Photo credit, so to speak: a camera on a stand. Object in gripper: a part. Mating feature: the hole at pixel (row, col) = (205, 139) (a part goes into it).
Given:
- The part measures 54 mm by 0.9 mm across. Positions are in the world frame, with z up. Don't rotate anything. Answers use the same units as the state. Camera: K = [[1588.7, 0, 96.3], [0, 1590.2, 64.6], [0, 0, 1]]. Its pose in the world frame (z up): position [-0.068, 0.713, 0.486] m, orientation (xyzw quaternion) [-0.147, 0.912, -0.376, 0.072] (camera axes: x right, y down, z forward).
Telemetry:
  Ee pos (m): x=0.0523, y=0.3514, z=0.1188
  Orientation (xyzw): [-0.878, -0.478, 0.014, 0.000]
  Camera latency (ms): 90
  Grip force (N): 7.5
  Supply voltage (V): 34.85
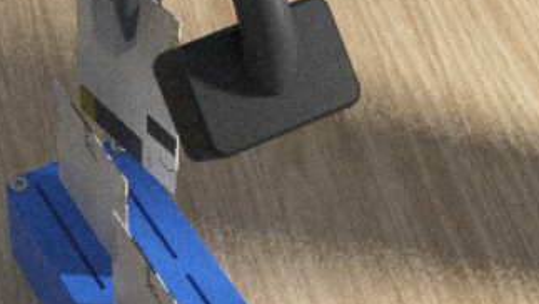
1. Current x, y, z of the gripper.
x=0.0523, y=0.3514, z=0.1188
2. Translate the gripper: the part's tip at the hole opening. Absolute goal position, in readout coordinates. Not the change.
x=0.0462, y=0.3568, z=0.0966
